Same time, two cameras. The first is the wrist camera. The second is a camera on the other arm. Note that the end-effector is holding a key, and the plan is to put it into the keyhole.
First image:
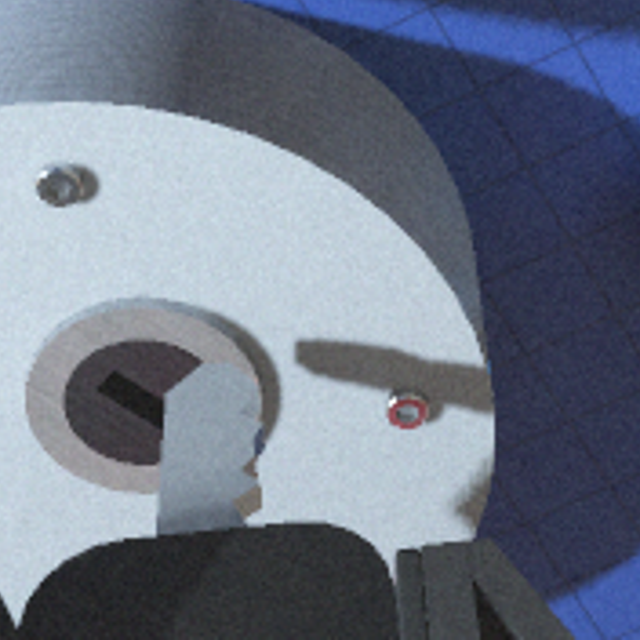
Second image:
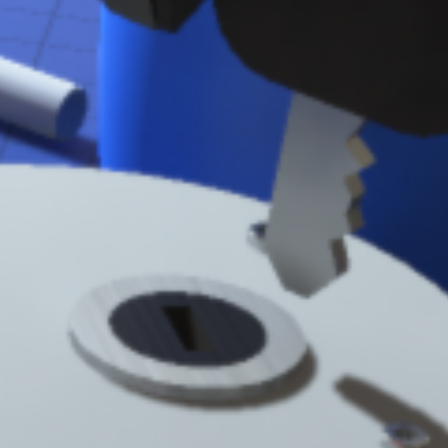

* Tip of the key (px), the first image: (217, 374)
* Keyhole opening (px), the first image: (143, 403)
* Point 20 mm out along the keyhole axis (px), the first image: (113, 595)
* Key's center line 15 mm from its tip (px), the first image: (213, 515)
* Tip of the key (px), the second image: (302, 289)
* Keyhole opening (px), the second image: (188, 328)
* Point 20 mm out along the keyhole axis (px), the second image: (215, 117)
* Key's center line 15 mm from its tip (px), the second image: (335, 133)
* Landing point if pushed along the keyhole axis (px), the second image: (295, 331)
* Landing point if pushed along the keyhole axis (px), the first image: (220, 340)
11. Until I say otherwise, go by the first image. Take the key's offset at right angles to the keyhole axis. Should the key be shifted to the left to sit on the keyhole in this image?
Yes
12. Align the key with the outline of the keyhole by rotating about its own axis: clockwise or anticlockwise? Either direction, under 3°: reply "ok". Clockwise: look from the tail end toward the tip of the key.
Clockwise
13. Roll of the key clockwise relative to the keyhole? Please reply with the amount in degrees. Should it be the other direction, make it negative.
-43
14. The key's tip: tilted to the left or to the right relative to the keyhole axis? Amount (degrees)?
3° left
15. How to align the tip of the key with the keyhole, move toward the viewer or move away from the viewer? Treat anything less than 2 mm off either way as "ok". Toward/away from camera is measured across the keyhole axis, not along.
Away
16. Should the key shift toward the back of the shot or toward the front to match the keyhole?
Toward the back
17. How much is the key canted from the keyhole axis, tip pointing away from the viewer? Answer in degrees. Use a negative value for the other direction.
1
